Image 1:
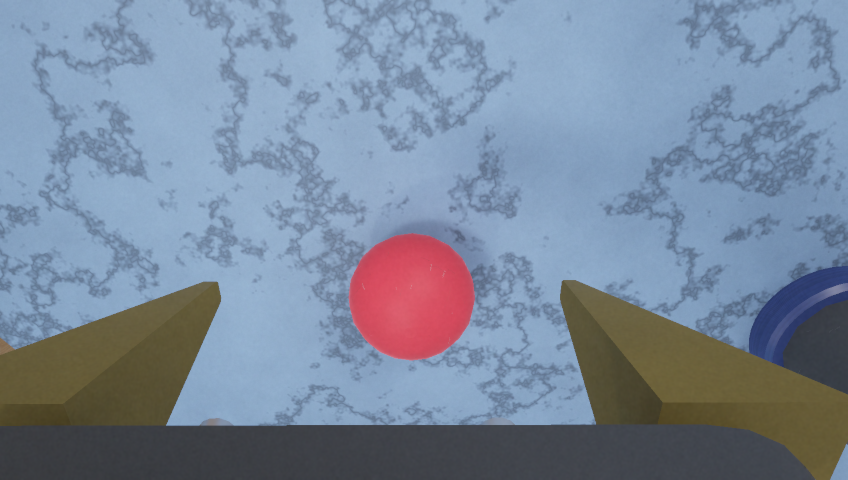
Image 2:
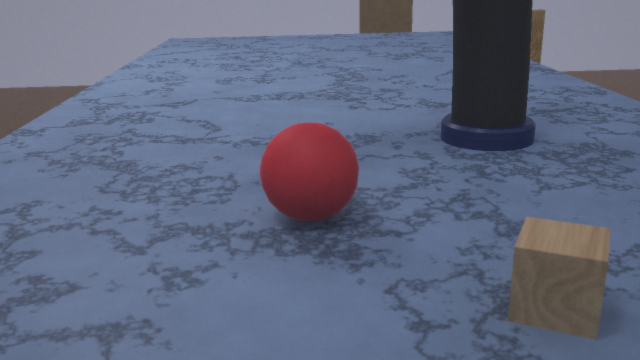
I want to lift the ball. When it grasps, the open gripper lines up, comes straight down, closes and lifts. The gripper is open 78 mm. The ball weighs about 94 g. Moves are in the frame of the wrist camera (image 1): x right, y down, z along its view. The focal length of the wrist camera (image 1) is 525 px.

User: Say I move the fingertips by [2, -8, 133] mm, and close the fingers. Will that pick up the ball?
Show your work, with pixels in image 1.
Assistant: Open fingertips: [330, 248] and [492, 247]
Their height above the table: 48 mm
Way in: clear.
Between the pads: nothing. They close 4 mm to the side of it.
Answer: No.

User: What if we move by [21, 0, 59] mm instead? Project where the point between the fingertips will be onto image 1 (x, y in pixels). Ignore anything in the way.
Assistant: [464, 273]

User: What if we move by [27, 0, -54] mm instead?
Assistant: [575, 329]

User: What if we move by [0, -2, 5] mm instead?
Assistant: [391, 278]

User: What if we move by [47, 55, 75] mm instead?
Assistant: [530, 418]

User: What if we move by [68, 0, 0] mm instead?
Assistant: [685, 289]

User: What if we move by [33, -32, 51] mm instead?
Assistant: [499, 176]

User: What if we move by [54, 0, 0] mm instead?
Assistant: [625, 289]
